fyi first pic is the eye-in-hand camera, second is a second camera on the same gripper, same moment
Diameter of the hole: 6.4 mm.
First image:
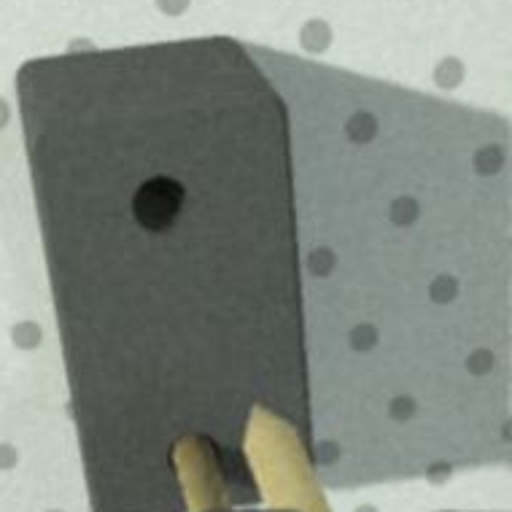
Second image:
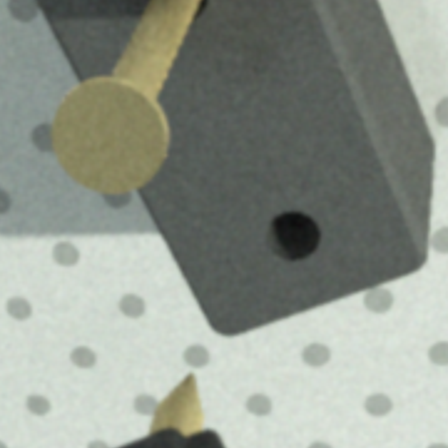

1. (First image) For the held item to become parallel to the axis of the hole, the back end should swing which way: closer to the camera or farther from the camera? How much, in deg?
0°
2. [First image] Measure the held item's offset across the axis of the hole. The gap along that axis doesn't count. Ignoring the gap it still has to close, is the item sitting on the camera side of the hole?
No
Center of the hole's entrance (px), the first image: (161, 205)
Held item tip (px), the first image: (256, 408)
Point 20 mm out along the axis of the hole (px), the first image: (186, 269)
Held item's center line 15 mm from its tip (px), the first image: (289, 487)
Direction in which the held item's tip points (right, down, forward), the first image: [-0.20, -0.54, 0.82]
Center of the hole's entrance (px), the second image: (292, 236)
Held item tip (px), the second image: (191, 375)
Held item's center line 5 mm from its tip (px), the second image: (182, 405)
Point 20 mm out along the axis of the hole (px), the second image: (272, 326)
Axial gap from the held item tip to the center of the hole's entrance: 0.038 m
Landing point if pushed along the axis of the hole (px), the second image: (244, 194)
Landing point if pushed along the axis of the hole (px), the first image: (196, 264)
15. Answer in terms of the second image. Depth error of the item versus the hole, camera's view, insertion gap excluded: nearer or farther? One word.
nearer
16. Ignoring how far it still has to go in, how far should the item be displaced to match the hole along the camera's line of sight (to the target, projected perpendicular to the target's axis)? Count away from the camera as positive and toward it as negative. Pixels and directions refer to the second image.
+4 mm
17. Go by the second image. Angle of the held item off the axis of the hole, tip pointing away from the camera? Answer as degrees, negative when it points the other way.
0
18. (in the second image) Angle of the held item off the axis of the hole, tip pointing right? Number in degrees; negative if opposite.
0
